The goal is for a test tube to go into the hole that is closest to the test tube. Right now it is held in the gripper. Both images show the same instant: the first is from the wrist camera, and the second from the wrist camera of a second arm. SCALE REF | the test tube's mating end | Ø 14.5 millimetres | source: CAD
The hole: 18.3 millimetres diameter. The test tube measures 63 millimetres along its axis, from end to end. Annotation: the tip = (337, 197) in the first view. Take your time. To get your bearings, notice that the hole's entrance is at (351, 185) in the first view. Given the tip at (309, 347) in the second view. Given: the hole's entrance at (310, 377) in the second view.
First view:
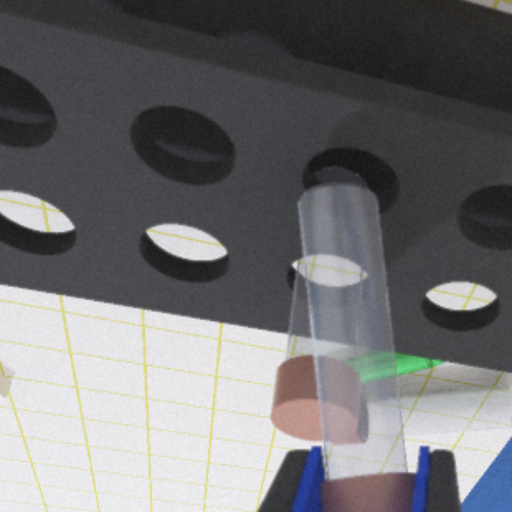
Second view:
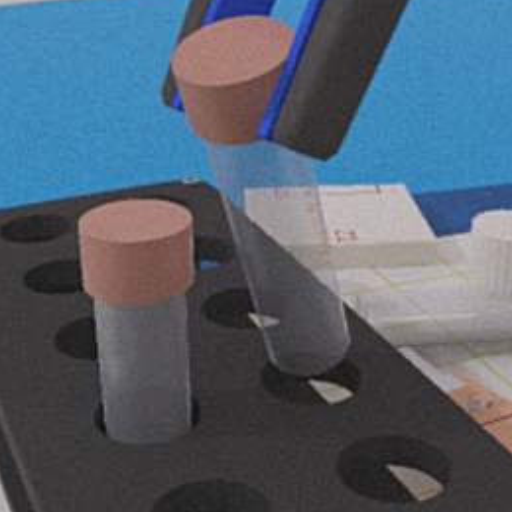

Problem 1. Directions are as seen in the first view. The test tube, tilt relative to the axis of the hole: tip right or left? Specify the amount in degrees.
left, 11°
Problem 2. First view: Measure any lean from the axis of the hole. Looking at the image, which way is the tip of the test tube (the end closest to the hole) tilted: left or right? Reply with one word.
left
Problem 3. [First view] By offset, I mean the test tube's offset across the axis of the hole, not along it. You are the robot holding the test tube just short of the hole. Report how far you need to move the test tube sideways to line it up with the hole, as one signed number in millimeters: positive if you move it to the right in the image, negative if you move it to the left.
+2.3 mm
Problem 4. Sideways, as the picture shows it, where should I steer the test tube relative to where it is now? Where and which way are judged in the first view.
Further right
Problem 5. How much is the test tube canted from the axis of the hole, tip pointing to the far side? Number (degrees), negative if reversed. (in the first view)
-19
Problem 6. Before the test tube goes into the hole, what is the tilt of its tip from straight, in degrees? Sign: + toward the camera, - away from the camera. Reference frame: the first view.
+19°
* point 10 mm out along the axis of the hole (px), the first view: (347, 225)
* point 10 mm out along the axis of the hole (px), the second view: (311, 327)
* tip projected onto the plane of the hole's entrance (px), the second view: (309, 370)
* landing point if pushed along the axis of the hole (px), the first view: (339, 178)
